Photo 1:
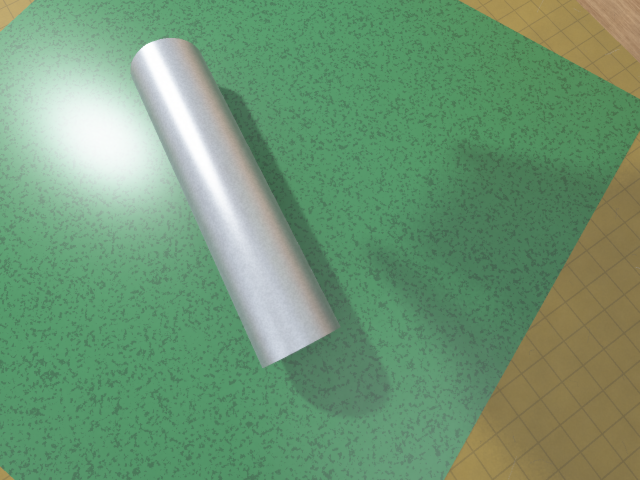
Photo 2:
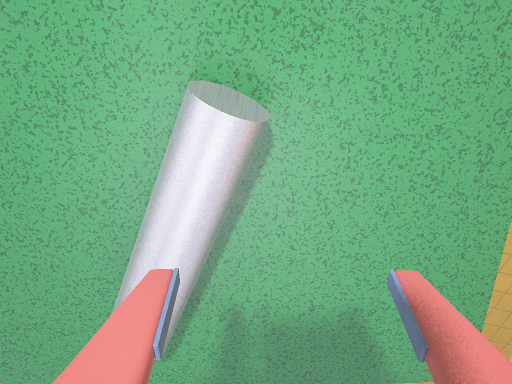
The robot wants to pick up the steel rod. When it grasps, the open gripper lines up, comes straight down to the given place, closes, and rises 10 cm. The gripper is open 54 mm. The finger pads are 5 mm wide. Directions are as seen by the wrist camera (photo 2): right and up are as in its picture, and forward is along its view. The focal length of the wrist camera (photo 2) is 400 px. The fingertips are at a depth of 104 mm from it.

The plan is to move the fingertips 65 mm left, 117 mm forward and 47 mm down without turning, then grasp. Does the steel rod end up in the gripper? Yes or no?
No

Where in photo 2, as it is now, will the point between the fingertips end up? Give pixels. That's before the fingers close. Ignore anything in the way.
(150, 316)

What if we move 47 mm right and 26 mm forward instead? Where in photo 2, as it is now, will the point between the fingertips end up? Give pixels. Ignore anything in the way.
(423, 258)

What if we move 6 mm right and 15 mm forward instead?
(299, 264)

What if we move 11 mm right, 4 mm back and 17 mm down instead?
(327, 345)
